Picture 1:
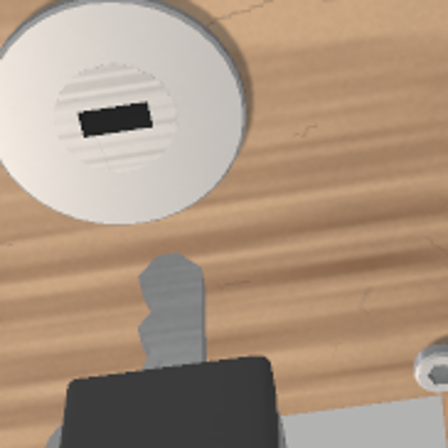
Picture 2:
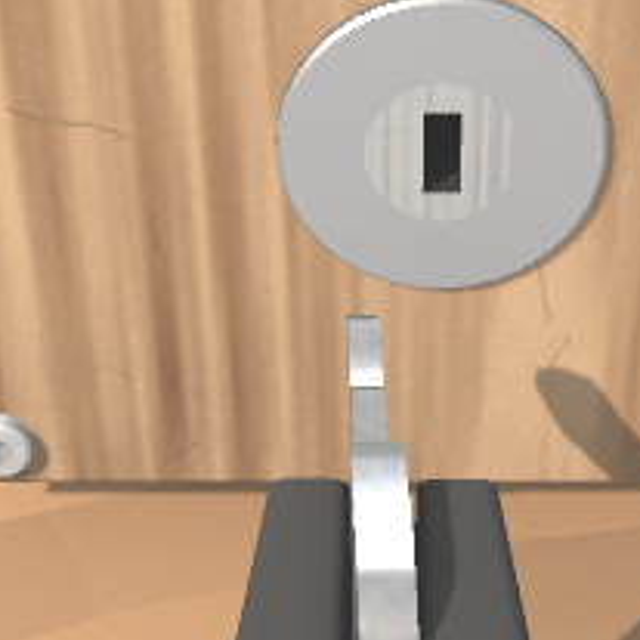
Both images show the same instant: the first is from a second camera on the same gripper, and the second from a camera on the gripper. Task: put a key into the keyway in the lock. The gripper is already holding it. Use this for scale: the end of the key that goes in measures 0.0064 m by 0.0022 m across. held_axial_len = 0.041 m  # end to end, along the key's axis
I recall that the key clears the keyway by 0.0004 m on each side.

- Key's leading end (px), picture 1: (169, 263)
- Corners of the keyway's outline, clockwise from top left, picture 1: (77, 112), (147, 101), (153, 127), (83, 137)
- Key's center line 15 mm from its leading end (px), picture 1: (167, 360)
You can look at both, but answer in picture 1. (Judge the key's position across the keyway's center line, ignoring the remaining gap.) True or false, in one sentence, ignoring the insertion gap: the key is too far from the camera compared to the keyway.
True, it is too far from the camera.
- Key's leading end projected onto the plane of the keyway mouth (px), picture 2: (364, 203)
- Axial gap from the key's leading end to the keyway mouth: 17.3 mm
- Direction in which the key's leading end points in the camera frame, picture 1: [-0.01, -0.61, 0.80]
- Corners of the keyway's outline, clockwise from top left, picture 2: (423, 113), (462, 113), (460, 192), (422, 192)
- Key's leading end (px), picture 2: (362, 326)
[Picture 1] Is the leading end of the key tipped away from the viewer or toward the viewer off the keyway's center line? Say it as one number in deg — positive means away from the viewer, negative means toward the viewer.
2.7
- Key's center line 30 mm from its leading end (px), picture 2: (380, 608)
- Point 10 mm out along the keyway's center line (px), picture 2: (445, 221)
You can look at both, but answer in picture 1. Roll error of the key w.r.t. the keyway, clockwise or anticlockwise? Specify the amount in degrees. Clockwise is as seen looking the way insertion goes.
Clockwise, 0.3 degrees
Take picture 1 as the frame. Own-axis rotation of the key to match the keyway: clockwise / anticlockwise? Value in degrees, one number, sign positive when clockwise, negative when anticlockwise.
-0.3
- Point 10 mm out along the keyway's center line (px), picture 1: (111, 173)
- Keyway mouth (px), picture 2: (442, 153)
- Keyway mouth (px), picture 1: (115, 119)
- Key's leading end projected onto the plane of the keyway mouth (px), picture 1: (171, 164)
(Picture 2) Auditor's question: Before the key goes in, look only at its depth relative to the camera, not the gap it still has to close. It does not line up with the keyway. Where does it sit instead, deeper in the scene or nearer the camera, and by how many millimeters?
Deeper in the scene, 4.5 mm
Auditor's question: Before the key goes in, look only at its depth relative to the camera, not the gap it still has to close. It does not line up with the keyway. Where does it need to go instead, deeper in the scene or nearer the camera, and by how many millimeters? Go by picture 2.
Nearer the camera, 4.5 mm
